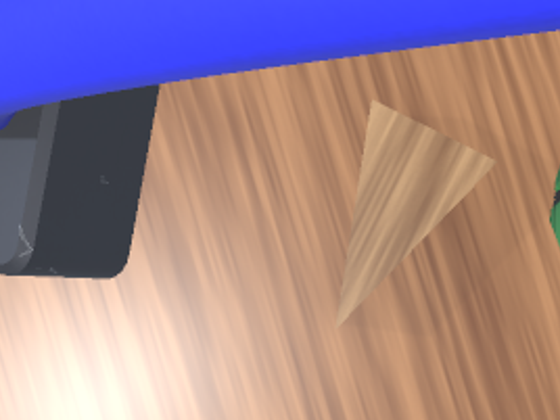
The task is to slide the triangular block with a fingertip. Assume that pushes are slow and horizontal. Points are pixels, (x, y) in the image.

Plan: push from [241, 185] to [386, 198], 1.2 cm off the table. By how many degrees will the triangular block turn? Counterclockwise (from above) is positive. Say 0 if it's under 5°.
0
